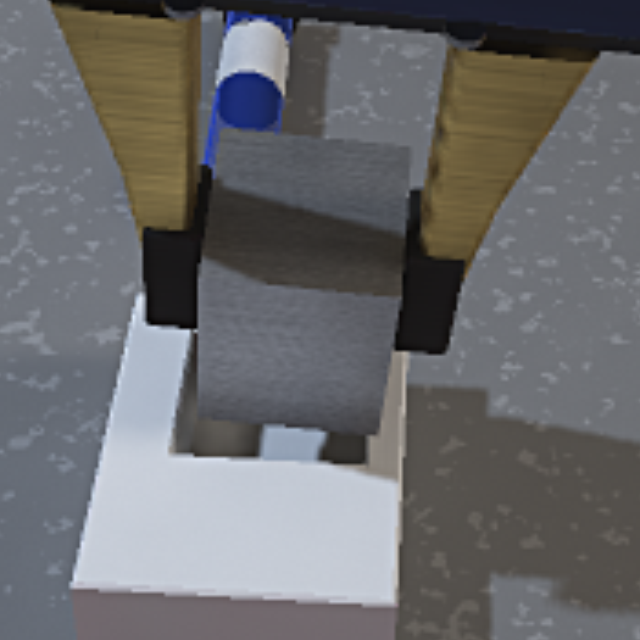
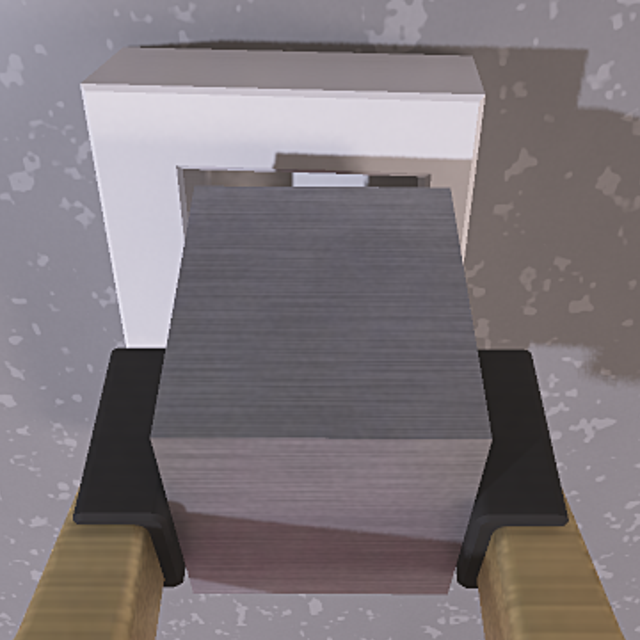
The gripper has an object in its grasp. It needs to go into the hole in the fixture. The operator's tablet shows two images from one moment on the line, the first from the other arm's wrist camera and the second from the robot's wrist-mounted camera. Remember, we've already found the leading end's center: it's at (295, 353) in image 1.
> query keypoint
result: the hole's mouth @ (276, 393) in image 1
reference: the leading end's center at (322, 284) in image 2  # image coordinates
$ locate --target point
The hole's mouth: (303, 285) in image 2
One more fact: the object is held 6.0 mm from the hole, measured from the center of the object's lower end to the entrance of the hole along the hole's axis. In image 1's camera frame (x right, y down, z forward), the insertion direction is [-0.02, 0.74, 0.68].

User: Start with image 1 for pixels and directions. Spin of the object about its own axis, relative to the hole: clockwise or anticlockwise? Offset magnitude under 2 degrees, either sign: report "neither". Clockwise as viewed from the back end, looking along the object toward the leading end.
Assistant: neither
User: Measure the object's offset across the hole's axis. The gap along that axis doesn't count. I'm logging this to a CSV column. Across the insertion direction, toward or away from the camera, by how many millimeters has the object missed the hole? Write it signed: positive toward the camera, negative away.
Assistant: -3
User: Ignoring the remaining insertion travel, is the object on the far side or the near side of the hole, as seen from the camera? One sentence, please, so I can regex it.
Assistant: It is on the far side.
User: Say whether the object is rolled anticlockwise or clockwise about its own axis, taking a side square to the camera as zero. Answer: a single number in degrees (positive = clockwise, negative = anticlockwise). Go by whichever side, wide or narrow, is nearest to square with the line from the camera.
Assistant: 0.8
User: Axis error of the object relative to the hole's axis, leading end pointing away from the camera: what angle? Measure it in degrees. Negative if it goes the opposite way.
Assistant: 13.9
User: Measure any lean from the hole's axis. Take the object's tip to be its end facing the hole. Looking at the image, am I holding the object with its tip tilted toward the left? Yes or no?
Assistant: Yes
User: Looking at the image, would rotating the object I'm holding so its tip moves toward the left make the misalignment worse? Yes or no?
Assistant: Yes
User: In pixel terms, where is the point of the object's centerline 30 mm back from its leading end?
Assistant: (305, 236)
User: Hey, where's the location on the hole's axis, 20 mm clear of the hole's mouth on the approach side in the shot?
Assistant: (275, 298)
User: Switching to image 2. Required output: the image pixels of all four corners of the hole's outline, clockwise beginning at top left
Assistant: (181, 170), (425, 178), (407, 382), (203, 372)
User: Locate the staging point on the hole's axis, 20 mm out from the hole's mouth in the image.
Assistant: (288, 365)
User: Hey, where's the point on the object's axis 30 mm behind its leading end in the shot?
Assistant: (321, 477)
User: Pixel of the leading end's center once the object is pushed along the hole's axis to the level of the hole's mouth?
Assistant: (325, 263)
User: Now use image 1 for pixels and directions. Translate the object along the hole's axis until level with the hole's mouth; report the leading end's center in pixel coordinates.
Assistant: (295, 381)
